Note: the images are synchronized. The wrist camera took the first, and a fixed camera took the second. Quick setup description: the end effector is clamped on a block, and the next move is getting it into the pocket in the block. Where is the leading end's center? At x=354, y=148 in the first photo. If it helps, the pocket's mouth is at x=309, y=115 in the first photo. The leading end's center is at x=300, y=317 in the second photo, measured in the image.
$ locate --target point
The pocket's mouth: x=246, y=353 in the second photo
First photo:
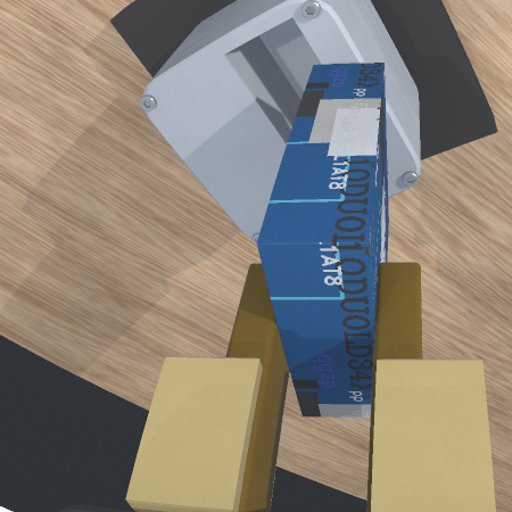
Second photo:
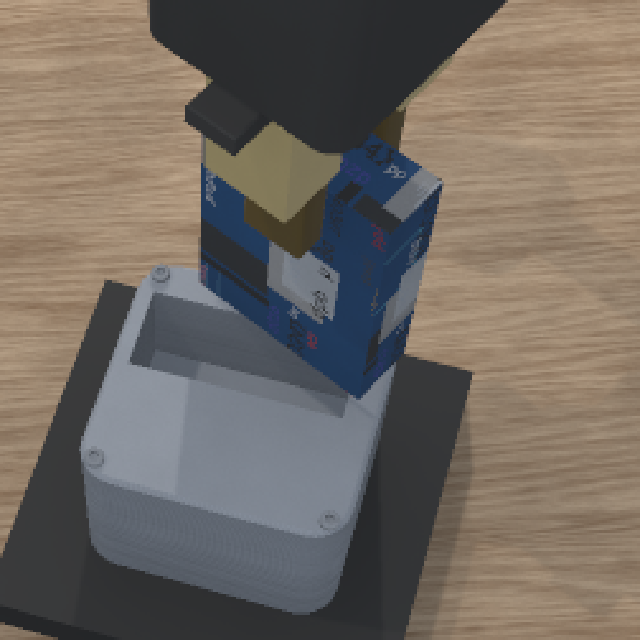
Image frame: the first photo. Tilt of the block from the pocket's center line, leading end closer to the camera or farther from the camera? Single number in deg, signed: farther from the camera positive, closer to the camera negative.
0
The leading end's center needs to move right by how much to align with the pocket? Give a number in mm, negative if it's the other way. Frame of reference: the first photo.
-15.9
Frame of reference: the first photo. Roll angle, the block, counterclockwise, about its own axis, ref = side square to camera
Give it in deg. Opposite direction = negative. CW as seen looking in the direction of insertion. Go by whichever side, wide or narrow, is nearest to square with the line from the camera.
+10
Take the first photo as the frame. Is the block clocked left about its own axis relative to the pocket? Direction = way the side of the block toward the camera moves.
No
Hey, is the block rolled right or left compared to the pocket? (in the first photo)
Right
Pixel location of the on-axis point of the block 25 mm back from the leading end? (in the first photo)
x=347, y=196
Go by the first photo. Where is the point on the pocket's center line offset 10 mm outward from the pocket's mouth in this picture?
x=305, y=131
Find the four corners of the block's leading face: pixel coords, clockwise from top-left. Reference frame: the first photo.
x=313, y=64, x=384, y=62, x=388, y=220, x=330, y=220
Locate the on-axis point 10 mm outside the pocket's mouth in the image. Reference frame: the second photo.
x=247, y=335
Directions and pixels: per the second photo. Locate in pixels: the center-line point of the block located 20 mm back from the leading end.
x=305, y=277
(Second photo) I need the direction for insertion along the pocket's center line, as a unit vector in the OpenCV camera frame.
[0.03, 0.43, 0.90]
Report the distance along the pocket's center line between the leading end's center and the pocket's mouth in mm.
9.2 mm
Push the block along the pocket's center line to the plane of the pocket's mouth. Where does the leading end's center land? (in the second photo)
x=298, y=334
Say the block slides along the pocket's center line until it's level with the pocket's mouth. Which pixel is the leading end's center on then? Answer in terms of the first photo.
x=356, y=133
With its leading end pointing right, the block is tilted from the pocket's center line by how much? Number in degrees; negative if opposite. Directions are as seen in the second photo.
0
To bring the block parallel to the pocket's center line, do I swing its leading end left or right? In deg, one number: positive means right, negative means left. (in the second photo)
0
